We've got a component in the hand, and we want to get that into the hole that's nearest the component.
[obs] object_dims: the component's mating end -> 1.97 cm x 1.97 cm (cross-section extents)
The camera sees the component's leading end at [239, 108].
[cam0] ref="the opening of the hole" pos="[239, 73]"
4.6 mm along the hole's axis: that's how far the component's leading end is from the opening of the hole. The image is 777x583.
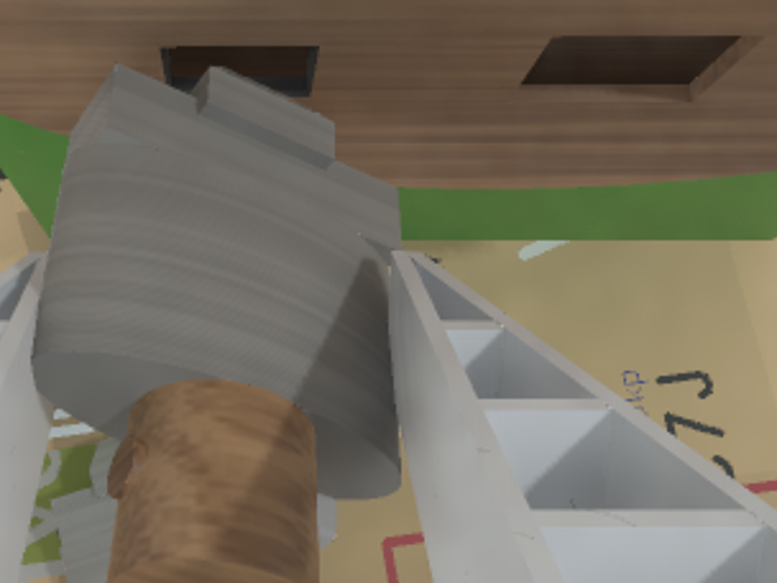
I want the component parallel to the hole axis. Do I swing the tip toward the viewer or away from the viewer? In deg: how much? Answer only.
toward, 30 deg
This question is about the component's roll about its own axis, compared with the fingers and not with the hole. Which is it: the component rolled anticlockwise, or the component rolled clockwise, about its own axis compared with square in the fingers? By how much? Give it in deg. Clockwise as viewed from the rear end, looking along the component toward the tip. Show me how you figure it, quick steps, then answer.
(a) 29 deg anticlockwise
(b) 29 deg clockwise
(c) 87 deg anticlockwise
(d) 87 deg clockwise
Across its tip, its midline runs from [205, 93] to [272, 123]
Square in the fingers, that would run from [200, 107] to [278, 109]
So it's rolled about 29° clockwise
So: b
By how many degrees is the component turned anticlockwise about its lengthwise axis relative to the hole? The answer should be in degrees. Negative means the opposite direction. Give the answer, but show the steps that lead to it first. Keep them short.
Across its tip, its midline runs from [205, 93] to [272, 123]
Matched to the hole, that would run from [200, 107] to [278, 109]
So it's rolled about 29° clockwise
So: -29
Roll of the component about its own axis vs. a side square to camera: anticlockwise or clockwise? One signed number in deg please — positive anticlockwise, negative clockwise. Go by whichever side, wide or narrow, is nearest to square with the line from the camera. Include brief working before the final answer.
Across its tip, its midline runs from [205, 93] to [272, 123]
Square to the camera, that would run from [200, 106] to [277, 110]
So it's rolled about 28° clockwise
So: -28
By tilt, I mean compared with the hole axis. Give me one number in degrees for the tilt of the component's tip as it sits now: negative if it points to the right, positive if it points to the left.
-2°
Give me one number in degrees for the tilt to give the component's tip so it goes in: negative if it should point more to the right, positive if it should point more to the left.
+2°
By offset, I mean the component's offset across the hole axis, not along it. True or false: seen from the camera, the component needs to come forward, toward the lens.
True
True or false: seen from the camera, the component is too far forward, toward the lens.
False
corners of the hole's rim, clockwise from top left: [164, 48], [313, 48], [305, 95], [172, 95]
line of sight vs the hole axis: 71 deg
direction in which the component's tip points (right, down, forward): [0.04, -0.72, 0.70]
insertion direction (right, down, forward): [0.00, -0.97, 0.25]
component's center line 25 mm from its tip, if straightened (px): [239, 279]
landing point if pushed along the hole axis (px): [239, 78]
